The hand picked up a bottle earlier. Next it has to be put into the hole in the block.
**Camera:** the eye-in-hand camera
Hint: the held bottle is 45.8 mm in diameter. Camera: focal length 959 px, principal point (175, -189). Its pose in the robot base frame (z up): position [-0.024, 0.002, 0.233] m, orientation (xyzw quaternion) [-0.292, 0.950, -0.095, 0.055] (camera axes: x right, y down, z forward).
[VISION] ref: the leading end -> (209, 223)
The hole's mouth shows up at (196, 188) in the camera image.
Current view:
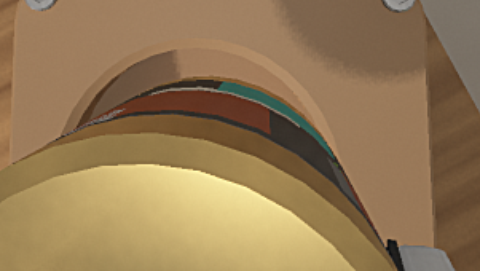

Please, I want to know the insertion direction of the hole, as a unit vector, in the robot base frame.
[0.00, 0.00, -1.00]

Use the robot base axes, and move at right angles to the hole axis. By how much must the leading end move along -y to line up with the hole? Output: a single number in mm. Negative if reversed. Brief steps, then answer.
Move right ≈ -3.0 mm, along [-0.82, -0.57, 0.00]
Move toward the bottom of the picture ≈ -0.1 mm, along [-0.57, 0.82, 0.00]
y: -3.0 × -0.57 + -0.1 × 0.82 = 1.6 mm
So: -1.6

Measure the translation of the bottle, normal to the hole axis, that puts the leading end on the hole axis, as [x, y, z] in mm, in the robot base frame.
[2.5, 1.6, 0.0]

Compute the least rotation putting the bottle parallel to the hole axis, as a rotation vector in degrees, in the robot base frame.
[1, -2, 0]

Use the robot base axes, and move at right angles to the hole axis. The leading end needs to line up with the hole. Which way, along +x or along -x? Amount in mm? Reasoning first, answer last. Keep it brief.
Move right ≈ -3.0 mm, along [-0.82, -0.57, 0.00]
Move toward the bottom of the picture ≈ -0.1 mm, along [-0.57, 0.82, 0.00]
x: -3.0 × -0.82 + -0.1 × -0.57 = 2.5 mm
So: +x, 2.5 mm

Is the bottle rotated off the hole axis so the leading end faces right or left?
right

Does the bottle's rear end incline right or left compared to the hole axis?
left

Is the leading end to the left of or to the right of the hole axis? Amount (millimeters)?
right, 3.0 mm

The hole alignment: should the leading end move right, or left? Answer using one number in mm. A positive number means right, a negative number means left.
-3.0
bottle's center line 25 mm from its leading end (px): (199, 260)
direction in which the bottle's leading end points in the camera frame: [0.09, 0.22, 0.97]
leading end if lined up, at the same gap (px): (190, 222)
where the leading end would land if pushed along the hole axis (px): (211, 188)
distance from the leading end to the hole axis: 3.0 mm
